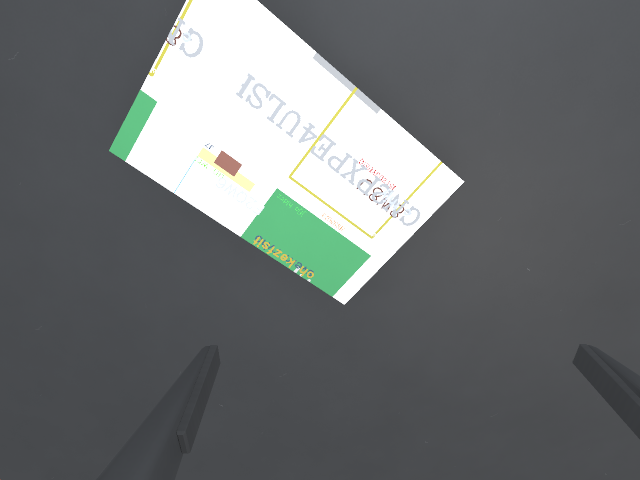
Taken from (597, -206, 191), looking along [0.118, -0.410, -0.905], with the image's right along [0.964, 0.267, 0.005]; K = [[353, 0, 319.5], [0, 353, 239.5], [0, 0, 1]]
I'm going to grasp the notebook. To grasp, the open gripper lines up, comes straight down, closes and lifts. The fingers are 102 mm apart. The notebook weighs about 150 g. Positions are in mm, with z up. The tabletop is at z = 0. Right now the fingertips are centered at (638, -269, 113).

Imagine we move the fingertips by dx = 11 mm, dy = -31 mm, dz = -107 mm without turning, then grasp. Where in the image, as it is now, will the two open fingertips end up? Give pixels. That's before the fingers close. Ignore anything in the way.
(275, 268) and (444, 267)

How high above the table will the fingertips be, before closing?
7 mm

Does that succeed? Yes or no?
No
